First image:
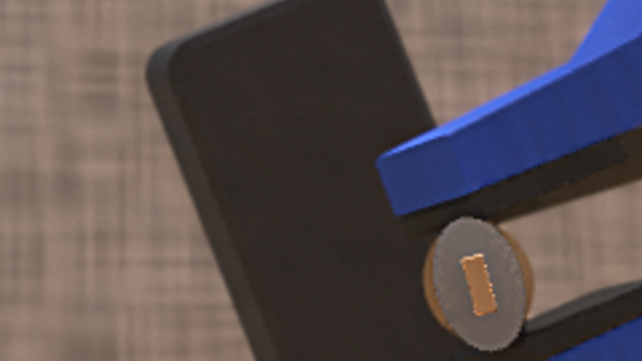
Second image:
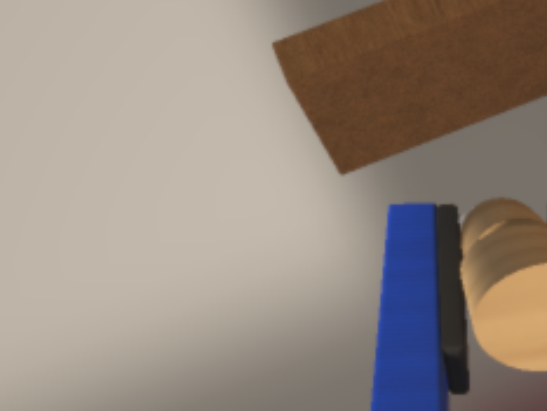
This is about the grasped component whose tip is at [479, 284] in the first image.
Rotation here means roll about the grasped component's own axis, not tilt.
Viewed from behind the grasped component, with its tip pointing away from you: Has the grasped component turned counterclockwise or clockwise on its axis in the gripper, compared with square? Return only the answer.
Counterclockwise
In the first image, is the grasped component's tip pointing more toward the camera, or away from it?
Toward
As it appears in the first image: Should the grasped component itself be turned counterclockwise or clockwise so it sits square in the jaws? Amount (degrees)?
Counterclockwise, 5°
